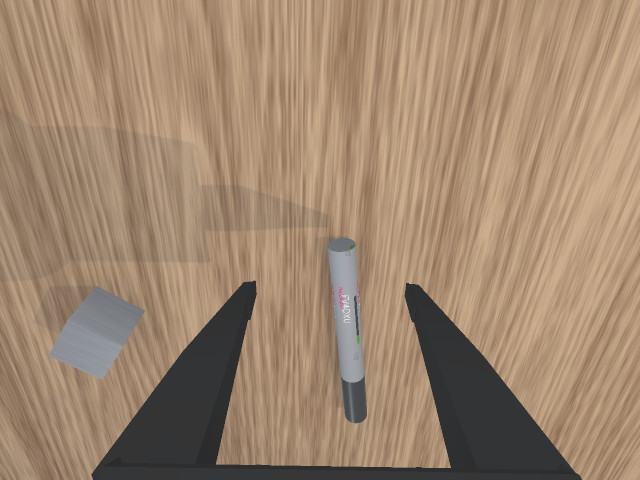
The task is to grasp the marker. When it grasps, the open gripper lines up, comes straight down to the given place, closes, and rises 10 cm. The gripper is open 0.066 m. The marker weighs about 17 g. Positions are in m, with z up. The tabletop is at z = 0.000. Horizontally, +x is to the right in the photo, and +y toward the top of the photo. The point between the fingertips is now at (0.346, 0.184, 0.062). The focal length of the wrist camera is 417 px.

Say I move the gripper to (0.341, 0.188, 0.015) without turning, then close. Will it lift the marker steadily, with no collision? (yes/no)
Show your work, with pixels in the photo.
Open fingertips: (260, 232) and (382, 234)
Their height above the table: 0.015 m
Way in: clear.
Between the pads: nothing. They close 0.007 m to the side of it.
Answer: no
